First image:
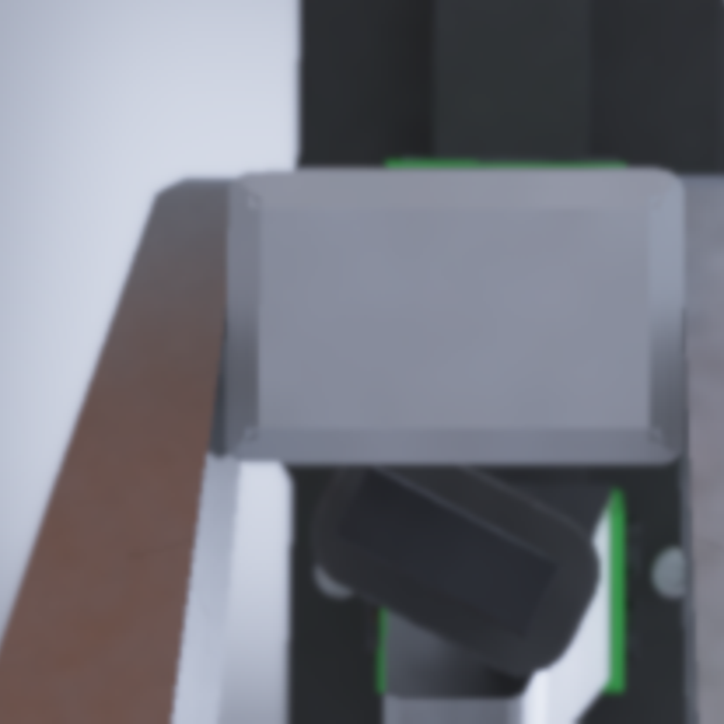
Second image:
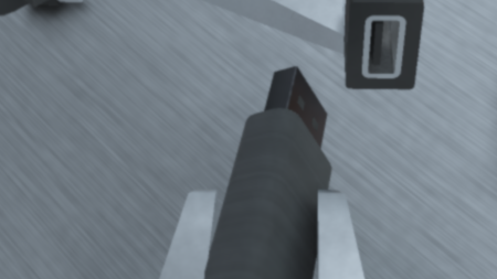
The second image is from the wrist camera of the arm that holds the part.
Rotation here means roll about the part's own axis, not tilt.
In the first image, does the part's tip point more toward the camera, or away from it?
toward
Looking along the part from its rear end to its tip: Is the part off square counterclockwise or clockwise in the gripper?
counterclockwise
